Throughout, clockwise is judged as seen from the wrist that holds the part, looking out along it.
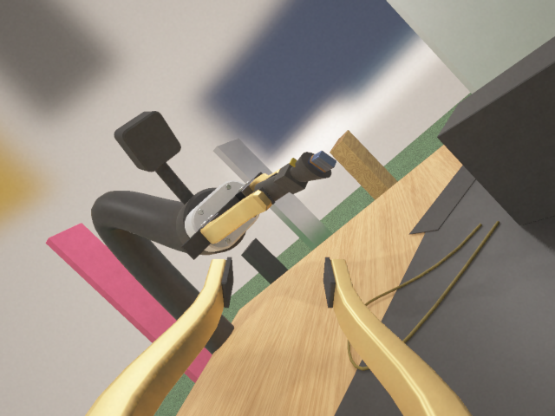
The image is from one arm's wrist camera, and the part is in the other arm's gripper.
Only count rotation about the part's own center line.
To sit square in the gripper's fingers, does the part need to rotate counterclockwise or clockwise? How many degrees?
17° counterclockwise
